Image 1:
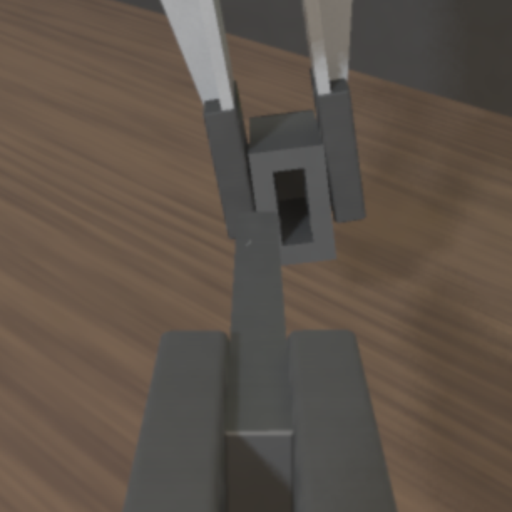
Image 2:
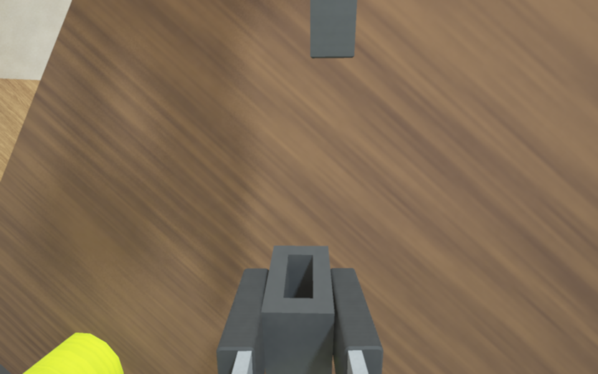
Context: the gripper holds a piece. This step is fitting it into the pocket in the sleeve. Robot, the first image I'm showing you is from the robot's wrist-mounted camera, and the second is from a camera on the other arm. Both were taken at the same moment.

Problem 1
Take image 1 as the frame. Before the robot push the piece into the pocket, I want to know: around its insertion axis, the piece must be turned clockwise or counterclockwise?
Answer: Counterclockwise
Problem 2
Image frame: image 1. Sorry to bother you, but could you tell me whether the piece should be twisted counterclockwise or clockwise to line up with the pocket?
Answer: Counterclockwise
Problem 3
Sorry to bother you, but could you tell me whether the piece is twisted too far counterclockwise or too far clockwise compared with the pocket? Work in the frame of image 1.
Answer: Clockwise
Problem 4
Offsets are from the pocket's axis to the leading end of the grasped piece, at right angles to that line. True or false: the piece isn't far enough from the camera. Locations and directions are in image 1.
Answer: True
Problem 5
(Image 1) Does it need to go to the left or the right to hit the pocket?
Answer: right
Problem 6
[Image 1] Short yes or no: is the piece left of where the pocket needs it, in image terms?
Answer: Yes
